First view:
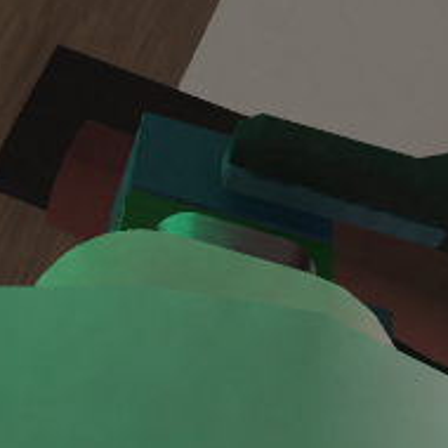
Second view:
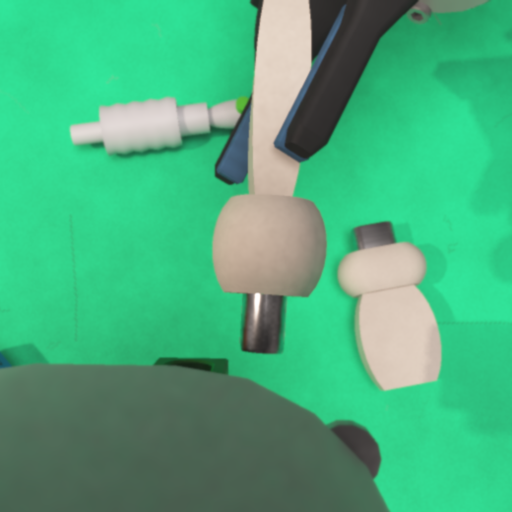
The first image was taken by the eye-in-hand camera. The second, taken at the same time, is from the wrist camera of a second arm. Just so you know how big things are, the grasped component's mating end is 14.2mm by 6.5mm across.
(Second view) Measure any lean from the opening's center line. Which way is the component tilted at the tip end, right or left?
Left
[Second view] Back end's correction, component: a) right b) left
b
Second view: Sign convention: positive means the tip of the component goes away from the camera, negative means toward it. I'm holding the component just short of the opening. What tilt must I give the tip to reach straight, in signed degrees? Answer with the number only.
4
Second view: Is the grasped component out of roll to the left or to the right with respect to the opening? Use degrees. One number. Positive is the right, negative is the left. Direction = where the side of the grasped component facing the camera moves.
2
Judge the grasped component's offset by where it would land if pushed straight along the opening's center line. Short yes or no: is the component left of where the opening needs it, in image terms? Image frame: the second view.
No
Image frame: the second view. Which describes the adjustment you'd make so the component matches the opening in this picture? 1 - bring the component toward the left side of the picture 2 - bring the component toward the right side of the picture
1
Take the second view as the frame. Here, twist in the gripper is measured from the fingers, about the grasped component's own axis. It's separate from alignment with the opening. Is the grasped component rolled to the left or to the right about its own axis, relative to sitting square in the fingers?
left
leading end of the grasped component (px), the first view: (233, 256)
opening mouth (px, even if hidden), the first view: (205, 333)
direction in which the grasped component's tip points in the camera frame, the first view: [0.08, -0.45, 0.89]
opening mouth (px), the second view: (186, 368)
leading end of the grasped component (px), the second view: (260, 349)
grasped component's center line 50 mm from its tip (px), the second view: (280, 32)
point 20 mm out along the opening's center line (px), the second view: (187, 240)
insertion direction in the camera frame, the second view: [-0.01, 1.00, 0.05]
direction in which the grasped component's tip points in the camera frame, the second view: [-0.06, 1.00, -0.02]
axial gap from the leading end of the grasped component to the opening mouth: 3.1 mm
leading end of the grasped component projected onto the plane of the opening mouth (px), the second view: (260, 368)
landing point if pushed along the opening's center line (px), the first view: (235, 234)
